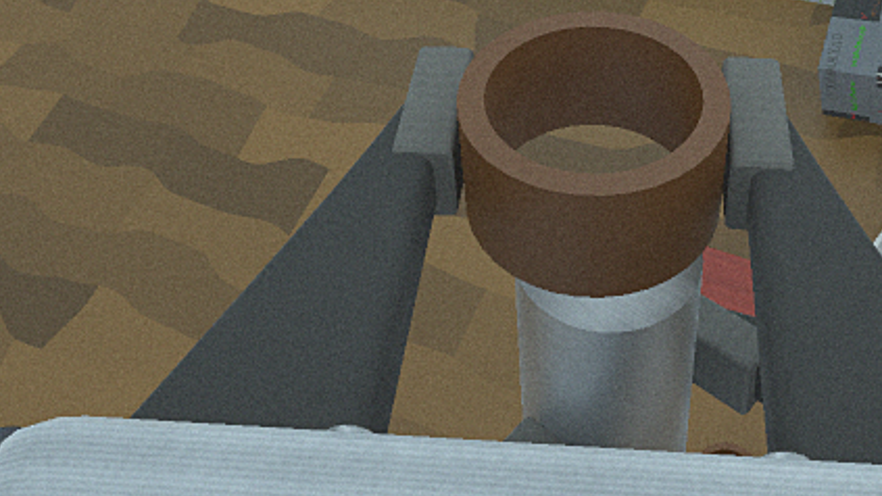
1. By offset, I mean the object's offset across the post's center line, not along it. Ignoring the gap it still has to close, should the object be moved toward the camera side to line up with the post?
Yes
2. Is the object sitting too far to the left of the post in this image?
Yes
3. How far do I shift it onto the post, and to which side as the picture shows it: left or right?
2.1 mm to the right
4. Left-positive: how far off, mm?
2.1 mm
